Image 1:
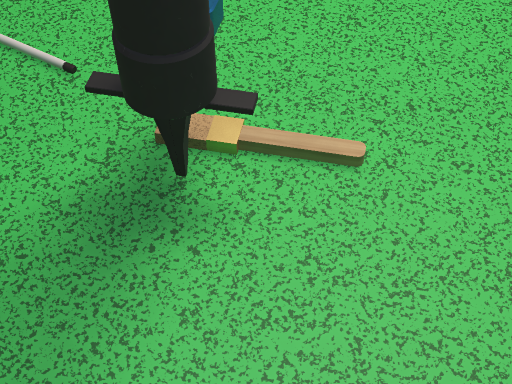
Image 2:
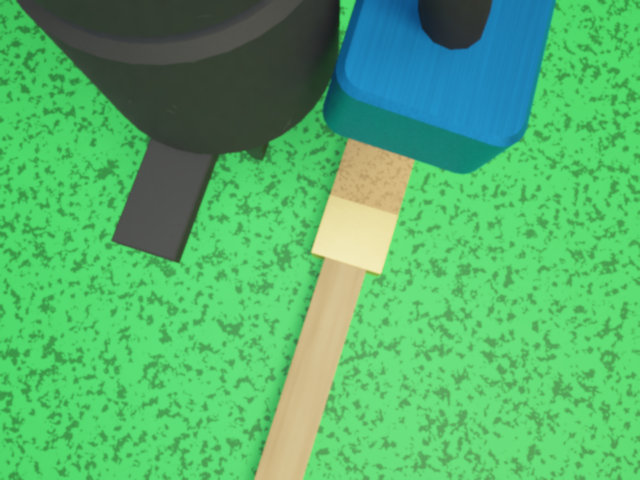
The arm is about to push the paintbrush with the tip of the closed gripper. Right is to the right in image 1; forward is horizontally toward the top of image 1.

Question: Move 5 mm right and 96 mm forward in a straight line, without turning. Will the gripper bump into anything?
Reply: Yes
